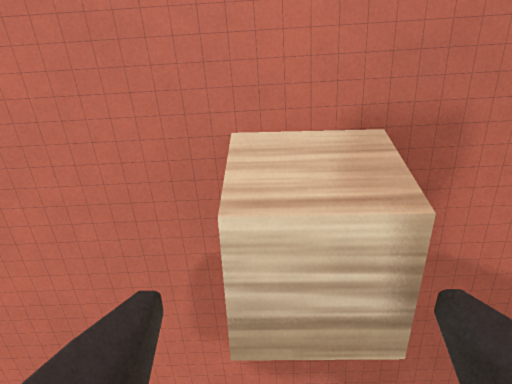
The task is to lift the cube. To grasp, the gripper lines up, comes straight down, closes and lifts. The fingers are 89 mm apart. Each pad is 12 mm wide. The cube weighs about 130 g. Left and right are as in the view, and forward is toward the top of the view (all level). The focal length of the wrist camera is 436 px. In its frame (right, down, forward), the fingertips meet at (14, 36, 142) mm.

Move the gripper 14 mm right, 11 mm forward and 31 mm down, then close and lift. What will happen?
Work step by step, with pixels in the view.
Open fingertips: (213, 221) and (453, 219)
Their height above the table: 24 mm
Way in: clear.
The fingers overlap it by 35 mm from their tips.
Width at the pads: 59 mm
Once gripped, the pads press on it head-on.
Weight: about 130 g
Center of mass: (312, 238), 4 mm horizontally from the middle of where it's gripped
The pads can hold that.
Answer: It's held firmly, and lifts cleanly.
